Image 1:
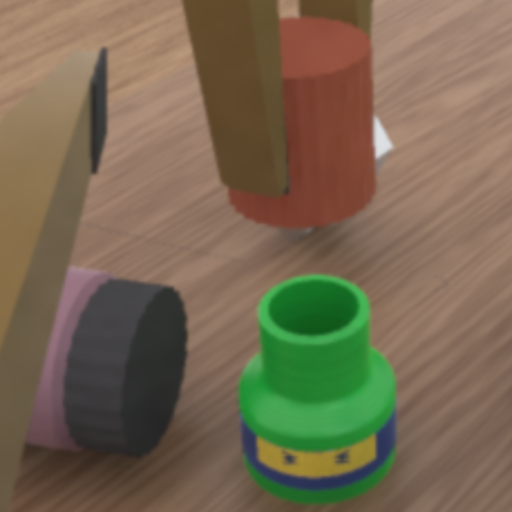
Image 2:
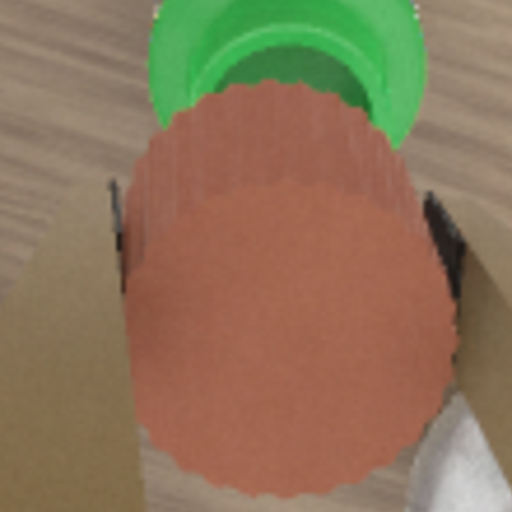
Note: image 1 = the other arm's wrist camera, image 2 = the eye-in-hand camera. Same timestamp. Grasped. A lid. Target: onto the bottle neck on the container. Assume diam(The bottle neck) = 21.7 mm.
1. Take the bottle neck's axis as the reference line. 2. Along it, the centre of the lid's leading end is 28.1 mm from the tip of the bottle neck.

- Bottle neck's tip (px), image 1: (313, 307)
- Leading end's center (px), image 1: (302, 190)
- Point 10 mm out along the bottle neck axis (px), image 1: (311, 265)
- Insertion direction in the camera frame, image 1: [0.00, 0.86, 0.52]
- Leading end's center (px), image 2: (269, 222)
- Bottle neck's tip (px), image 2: (289, 126)
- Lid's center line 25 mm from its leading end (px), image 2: (284, 328)
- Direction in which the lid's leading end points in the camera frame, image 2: [-0.05, -0.38, 0.92]
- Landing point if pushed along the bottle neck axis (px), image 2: (268, 124)
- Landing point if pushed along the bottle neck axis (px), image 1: (308, 313)

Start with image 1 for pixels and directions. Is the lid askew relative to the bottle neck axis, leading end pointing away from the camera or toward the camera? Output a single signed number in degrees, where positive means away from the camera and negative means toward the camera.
-3.1

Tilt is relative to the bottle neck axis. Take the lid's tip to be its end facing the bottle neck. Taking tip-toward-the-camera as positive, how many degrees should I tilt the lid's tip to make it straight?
-3.1 degrees

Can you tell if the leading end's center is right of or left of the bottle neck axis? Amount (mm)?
Left, 1.1 mm

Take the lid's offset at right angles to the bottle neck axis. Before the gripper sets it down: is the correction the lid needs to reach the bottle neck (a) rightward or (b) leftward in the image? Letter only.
a

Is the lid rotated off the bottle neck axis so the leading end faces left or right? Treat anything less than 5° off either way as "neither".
neither

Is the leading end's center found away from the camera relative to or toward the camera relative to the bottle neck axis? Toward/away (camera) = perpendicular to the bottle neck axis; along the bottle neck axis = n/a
Toward
